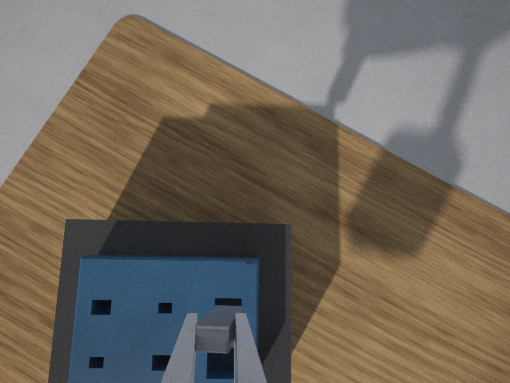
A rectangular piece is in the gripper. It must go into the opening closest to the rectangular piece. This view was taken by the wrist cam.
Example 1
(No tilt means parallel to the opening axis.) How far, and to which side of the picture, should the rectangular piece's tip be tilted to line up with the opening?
7° to the left

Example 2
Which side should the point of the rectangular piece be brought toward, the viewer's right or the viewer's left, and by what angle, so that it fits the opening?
The viewer's left, 7°

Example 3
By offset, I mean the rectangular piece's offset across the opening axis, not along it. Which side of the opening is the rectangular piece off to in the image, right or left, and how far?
Right, 0.9 mm

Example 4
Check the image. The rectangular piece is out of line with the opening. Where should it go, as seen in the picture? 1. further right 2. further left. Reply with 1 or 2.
2
